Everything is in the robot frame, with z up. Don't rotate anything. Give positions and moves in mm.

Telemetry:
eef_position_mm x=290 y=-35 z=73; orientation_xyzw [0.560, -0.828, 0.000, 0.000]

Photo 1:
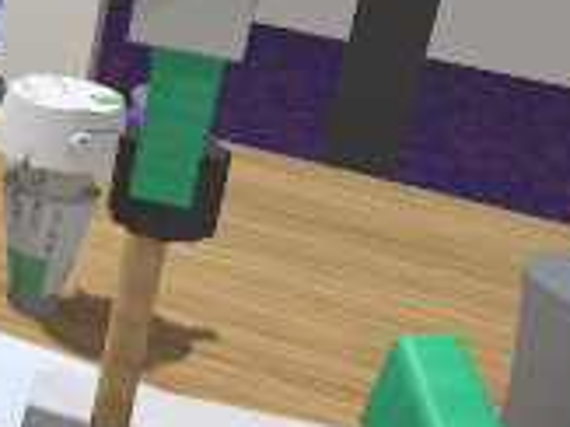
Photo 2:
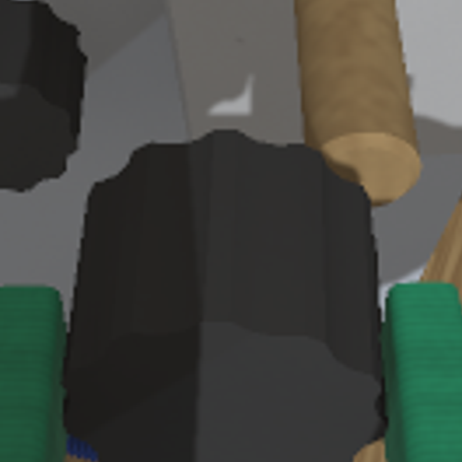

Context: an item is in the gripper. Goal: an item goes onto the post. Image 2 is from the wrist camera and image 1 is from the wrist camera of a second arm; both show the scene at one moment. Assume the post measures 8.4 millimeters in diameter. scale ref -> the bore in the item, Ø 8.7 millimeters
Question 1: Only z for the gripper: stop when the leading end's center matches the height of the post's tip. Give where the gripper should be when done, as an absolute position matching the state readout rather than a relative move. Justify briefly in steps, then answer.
Now at x=290 y=-35 z=73
Move by x=0 y=0 z=-3
x: 290 + 0 = 290
y: -35 + 0 = -35
z: 73 - 3 = 70
Answer: x=290 y=-35 z=70
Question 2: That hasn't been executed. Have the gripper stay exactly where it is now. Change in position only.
x=0 y=0 z=0
